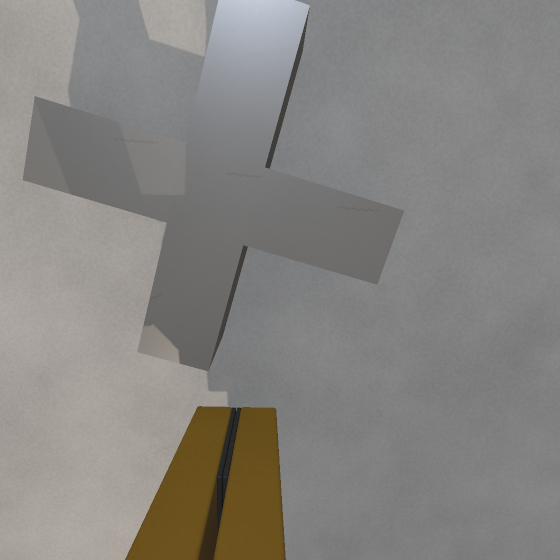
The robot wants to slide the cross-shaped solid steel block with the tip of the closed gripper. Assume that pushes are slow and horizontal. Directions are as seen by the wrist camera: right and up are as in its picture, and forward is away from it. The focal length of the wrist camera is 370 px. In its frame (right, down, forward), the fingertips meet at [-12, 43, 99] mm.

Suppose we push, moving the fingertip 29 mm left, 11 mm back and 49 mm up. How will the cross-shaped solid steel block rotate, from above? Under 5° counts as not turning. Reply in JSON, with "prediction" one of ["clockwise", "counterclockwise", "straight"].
{"prediction": "clockwise"}

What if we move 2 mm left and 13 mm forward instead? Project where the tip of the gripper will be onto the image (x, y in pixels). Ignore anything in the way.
[233, 422]

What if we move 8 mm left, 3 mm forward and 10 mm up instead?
[208, 400]
